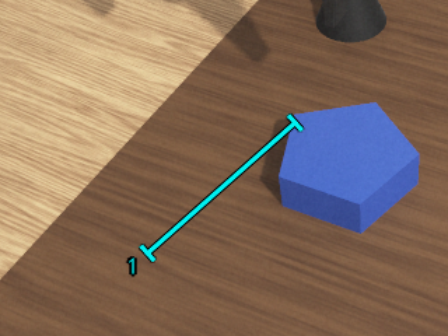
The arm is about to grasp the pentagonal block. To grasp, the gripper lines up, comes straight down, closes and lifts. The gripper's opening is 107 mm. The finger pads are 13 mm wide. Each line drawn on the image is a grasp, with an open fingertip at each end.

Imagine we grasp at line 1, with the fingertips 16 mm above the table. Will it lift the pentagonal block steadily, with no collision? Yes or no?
No
